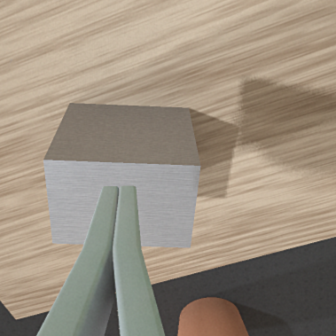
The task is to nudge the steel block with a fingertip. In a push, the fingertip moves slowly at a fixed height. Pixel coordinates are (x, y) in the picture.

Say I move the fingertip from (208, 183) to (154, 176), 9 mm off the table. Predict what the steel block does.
It slides, and turns clockwise by about 20° (seen from above).
